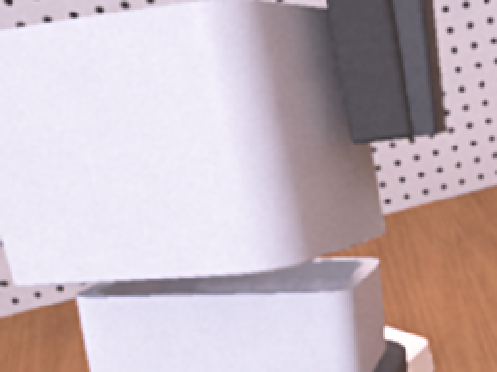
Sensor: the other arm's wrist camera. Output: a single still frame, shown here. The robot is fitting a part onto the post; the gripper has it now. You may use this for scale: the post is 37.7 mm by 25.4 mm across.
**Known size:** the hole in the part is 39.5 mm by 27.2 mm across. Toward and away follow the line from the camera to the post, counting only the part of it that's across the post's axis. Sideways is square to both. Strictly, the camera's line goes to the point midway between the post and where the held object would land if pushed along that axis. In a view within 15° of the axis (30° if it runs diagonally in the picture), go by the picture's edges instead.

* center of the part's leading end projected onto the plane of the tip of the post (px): (215, 292)

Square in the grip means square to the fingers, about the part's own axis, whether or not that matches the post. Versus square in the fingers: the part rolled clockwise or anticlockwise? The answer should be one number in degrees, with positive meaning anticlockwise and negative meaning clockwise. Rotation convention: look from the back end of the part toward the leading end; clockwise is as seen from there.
-18
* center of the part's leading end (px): (210, 257)
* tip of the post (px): (239, 276)

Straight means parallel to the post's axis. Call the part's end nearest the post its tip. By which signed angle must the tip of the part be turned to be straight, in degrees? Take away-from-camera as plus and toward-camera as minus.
+3°

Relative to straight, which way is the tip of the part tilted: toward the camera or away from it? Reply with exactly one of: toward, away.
toward
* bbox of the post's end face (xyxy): [65, 257, 383, 298]
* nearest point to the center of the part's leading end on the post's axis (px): (235, 243)

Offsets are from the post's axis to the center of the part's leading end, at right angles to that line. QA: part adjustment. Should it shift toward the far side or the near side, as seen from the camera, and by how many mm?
Far side, 10.6 mm

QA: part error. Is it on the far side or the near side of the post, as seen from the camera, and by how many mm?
Near side, 10.6 mm
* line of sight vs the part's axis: 83°
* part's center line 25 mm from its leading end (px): (167, 65)

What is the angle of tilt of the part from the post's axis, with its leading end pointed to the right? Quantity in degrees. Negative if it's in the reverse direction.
5

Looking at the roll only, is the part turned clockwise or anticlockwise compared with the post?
clockwise
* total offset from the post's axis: 11.2 mm
